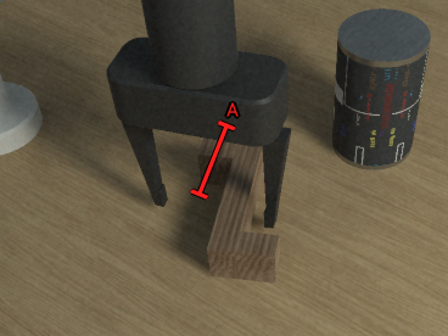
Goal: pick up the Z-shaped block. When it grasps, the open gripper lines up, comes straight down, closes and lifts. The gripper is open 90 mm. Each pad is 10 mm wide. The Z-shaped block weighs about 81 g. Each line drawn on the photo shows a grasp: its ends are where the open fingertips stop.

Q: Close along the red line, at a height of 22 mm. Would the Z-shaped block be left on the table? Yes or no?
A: No
